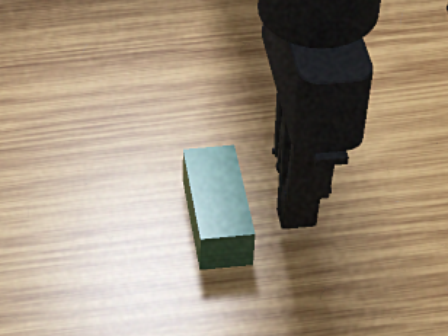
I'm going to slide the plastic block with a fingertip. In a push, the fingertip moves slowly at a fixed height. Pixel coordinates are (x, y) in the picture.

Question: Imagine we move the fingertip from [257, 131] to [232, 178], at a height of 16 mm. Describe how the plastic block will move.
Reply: It slides, and turns counterclockwise by about 20° (seen from above).
